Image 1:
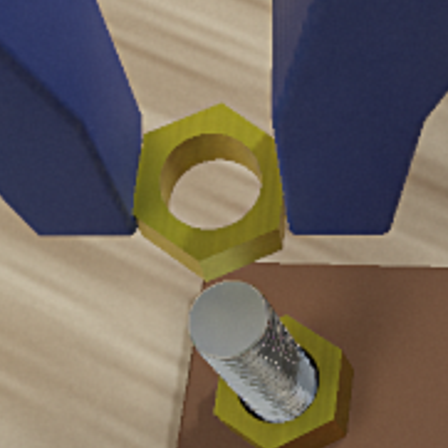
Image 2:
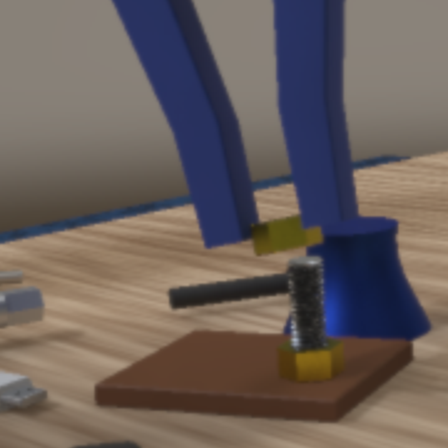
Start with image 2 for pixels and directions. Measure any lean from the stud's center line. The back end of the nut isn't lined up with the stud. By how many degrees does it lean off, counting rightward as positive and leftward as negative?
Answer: -8°
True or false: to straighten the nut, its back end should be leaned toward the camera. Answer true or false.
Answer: true
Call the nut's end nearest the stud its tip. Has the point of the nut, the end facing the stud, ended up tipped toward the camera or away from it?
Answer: Toward the camera
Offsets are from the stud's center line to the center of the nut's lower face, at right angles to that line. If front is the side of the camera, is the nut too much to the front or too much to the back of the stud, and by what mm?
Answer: Too much to the front, 9 mm.
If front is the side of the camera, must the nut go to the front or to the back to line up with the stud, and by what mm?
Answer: To the back, 9 mm.
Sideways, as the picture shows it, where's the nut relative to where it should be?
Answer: Too far left
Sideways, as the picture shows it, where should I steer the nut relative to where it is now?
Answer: Further right
